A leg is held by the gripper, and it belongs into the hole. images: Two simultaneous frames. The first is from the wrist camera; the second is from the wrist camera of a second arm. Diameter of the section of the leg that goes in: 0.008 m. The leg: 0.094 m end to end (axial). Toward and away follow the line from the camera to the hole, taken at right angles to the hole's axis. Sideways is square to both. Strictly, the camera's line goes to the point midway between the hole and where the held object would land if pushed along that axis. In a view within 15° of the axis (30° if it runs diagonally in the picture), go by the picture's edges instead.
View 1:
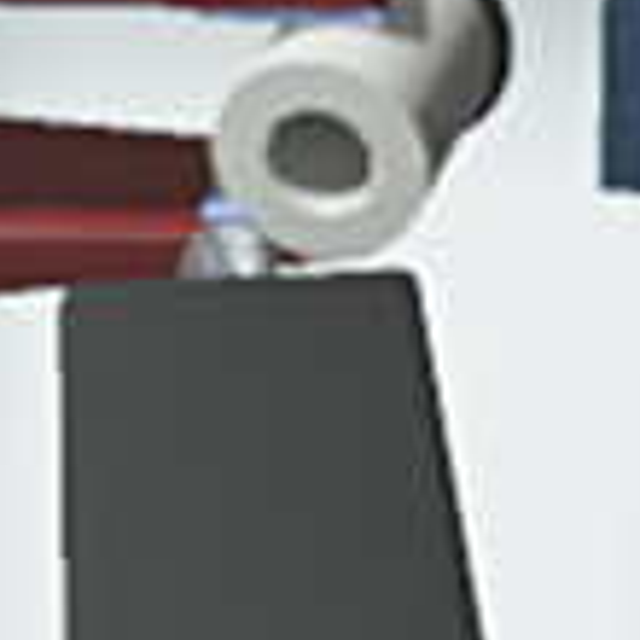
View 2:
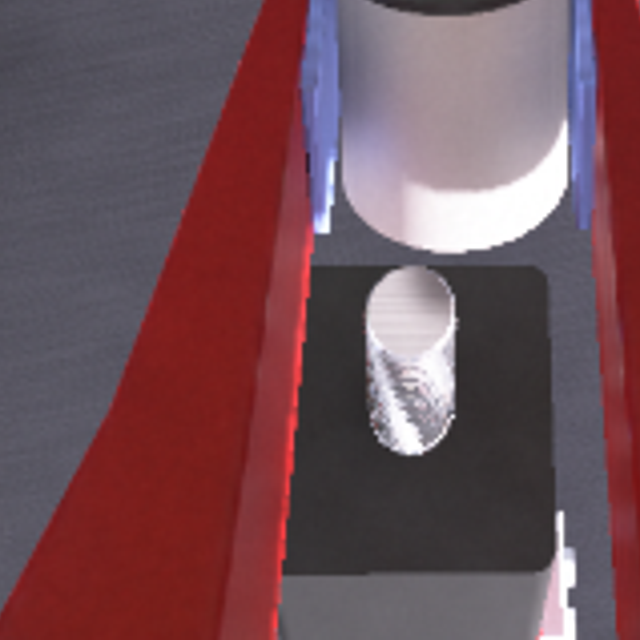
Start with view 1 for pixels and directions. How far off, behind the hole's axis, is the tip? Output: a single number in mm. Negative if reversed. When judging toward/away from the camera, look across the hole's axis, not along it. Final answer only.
+5.5

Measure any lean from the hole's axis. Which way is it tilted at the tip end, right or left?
left

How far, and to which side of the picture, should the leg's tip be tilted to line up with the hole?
20° to the right
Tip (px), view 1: (229, 262)
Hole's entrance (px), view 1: (319, 161)
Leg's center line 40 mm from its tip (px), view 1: (260, 584)
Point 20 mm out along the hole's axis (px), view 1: (241, 282)
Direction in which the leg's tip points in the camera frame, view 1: [-0.12, -0.50, 0.86]
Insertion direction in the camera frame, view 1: [0.28, -0.46, 0.85]
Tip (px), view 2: (410, 310)
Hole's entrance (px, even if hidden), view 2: (455, 165)
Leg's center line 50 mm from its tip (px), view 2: (412, 515)
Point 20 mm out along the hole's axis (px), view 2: (458, 348)
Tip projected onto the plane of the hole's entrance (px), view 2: (407, 201)
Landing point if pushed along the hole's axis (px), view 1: (274, 195)
